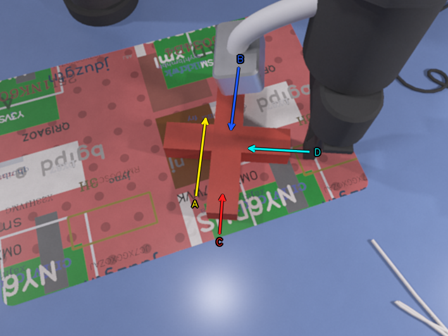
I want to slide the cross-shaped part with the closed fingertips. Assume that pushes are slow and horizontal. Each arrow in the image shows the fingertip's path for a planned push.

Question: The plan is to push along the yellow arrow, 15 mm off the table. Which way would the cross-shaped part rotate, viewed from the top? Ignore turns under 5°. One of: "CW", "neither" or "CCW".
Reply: CW
